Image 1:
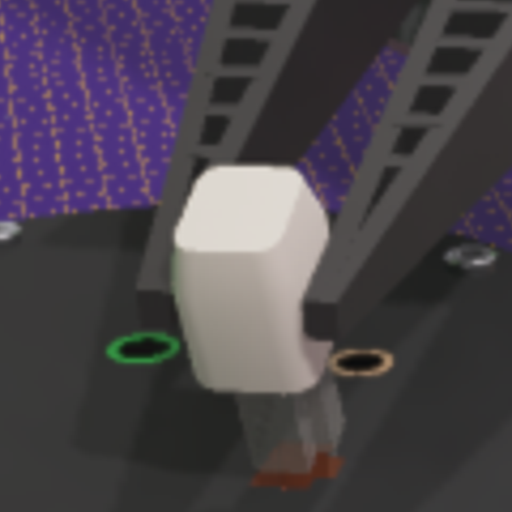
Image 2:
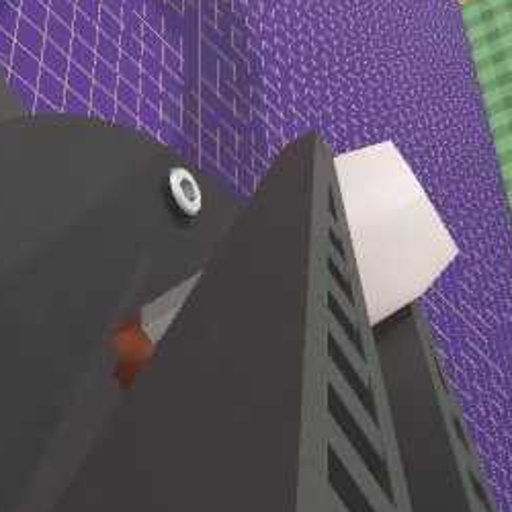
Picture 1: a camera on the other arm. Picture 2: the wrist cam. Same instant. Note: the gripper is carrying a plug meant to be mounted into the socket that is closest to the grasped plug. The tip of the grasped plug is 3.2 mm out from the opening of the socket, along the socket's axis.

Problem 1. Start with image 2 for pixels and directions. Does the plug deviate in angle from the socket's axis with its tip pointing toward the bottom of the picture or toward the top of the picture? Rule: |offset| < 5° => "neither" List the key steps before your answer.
Tip at (165, 357)
30 mm back along its center line: (388, 216)
If it were straight, that would be at (392, 257)
The difference has a component of 40.0 px toward the top of the picture
At about 9.22 px/mm, that's 40.0 / 9.22 = 4.3 mm
Its rear end leans asin(4.3 / 30) = 8° that way, so its tip points toward the bottom of the picture
=> Down
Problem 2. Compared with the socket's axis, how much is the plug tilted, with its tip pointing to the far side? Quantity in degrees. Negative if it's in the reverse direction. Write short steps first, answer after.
If it were straight, the plug would be seen about 60° from end-on
It's seen about 78° from end-on
Its rear end leans 78 - 60 = 18° to the far side, so its tip points to the near side
=> -18
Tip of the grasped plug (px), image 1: (294, 437)
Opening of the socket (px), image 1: (293, 464)
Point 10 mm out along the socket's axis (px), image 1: (287, 385)
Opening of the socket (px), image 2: (144, 364)
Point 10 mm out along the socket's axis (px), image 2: (216, 332)
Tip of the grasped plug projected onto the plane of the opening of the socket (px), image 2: (142, 367)
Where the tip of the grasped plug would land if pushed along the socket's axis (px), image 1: (296, 462)
